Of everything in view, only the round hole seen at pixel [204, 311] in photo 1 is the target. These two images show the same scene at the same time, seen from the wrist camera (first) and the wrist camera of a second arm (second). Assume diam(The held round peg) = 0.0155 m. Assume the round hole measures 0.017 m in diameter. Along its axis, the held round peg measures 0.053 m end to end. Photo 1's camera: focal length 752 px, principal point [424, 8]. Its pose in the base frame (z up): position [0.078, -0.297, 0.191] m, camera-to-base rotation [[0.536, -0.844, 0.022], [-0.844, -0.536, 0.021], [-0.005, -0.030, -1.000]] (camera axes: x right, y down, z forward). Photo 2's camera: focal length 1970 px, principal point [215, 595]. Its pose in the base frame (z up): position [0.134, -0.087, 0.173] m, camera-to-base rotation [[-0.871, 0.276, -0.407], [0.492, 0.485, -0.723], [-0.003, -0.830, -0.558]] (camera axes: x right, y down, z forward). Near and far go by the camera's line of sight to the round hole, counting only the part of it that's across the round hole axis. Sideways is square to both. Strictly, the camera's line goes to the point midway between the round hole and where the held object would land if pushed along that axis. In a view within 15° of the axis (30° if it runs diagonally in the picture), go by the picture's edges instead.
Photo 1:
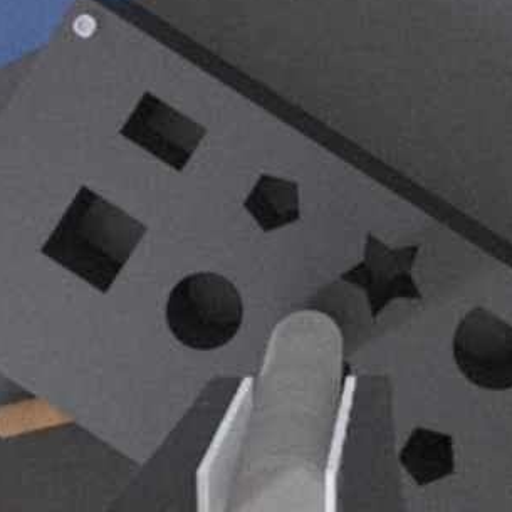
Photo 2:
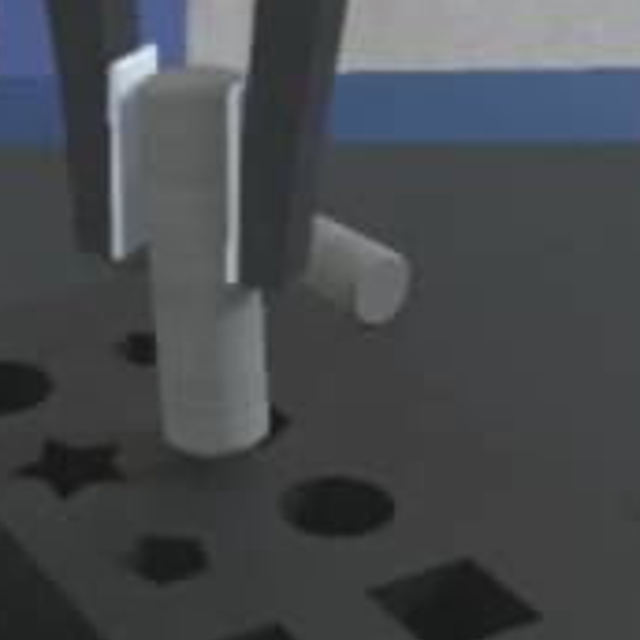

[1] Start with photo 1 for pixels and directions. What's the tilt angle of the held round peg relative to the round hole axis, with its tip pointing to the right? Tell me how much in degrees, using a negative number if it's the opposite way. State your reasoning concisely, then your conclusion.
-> Tip at [306, 344]
50 mm back along its center line: [281, 496]
If it were straight, that would be at [251, 486]
The difference has a component of 31.3 px to the right
At about 6.8 px/mm, that's 31.3 / 6.8 = 4.6 mm
Its rear end leans asin(4.6 / 50) = 5° that way, so its tip points to the left
=> -5
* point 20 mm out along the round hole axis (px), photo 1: [173, 350]
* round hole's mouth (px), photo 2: [336, 506]
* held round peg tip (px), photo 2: [216, 435]
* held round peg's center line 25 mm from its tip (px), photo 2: [205, 277]
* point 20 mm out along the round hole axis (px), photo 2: [341, 382]
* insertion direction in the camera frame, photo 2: [0.00, 0.83, 0.56]
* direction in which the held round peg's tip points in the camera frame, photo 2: [0.07, 0.86, 0.50]
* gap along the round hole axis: 2.6 mm
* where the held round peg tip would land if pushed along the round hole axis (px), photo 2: [216, 450]
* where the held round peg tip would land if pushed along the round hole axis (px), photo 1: [308, 339]
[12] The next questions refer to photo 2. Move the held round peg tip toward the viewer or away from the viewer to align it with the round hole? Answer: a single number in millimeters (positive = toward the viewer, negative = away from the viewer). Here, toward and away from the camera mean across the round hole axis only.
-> +15.5
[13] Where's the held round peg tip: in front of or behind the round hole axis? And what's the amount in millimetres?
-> 15.5 mm behind
